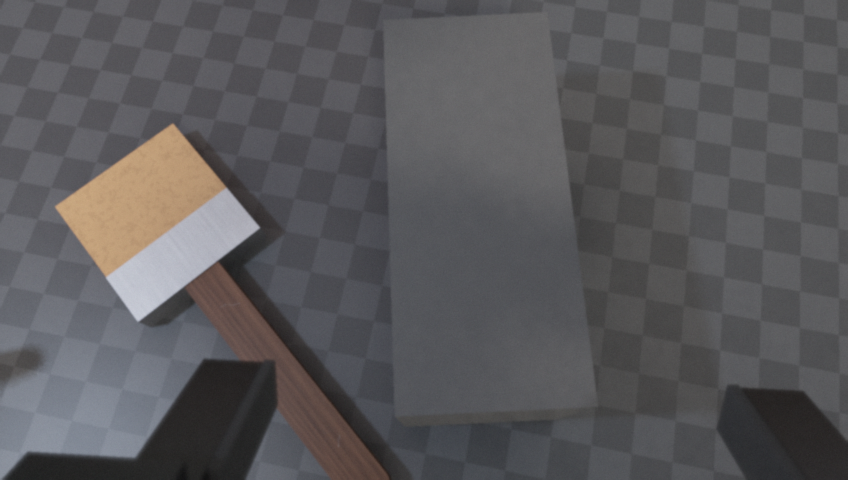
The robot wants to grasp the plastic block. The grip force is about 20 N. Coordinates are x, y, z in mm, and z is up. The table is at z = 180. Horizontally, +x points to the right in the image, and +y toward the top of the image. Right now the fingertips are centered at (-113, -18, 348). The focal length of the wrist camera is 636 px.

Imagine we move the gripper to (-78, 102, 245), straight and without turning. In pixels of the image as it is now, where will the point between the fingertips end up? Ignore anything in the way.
(553, 96)

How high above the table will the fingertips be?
65 mm

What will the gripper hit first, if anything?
The plastic block

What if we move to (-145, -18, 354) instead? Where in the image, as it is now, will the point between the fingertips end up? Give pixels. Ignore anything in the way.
(305, 390)
